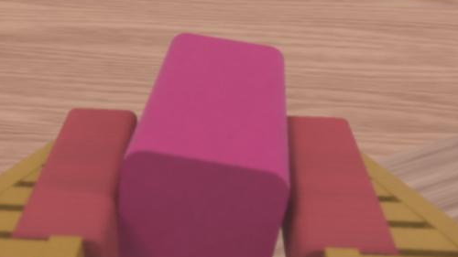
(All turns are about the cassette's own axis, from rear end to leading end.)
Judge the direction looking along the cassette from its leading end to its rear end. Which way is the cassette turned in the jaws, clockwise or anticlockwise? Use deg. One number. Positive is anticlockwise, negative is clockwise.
6

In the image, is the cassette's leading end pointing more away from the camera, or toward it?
away

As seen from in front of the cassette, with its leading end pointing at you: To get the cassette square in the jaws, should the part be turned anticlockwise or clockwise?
clockwise
